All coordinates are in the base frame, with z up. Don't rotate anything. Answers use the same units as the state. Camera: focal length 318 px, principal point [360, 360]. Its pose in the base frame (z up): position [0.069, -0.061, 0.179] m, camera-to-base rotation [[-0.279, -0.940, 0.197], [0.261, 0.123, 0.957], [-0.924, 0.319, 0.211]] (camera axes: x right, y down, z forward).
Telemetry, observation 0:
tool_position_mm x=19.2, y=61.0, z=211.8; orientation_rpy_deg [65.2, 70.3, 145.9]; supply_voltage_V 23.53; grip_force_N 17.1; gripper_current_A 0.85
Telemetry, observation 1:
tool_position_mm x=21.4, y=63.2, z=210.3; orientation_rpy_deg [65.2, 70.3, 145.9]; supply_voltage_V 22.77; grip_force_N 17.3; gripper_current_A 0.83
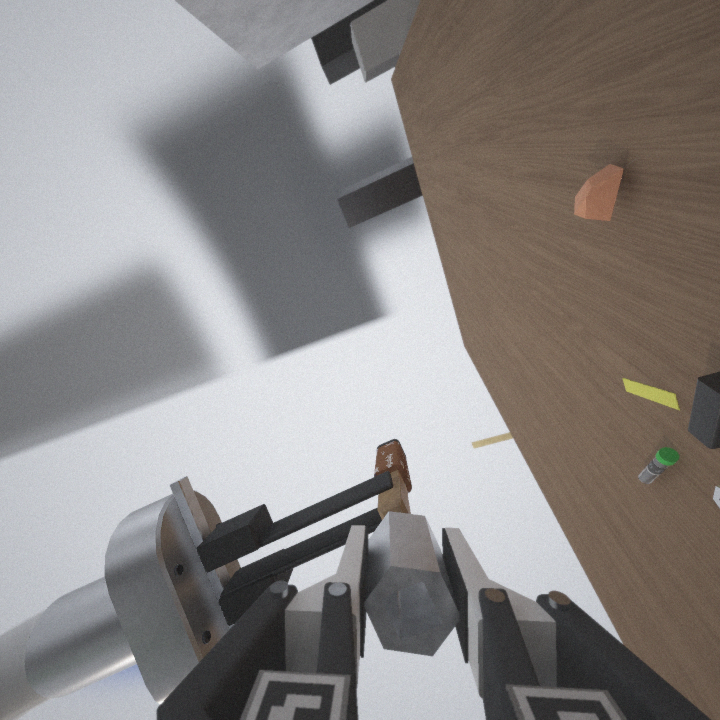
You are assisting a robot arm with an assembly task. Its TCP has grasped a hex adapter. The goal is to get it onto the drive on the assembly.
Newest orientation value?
[65.2, 70.3, 145.9]

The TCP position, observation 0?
x=19.2, y=61.0, z=211.8

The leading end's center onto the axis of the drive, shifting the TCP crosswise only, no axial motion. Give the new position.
x=20.9, y=62.8, z=213.5

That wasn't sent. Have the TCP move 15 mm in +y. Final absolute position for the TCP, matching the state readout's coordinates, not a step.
x=21.4, y=78.2, z=210.3
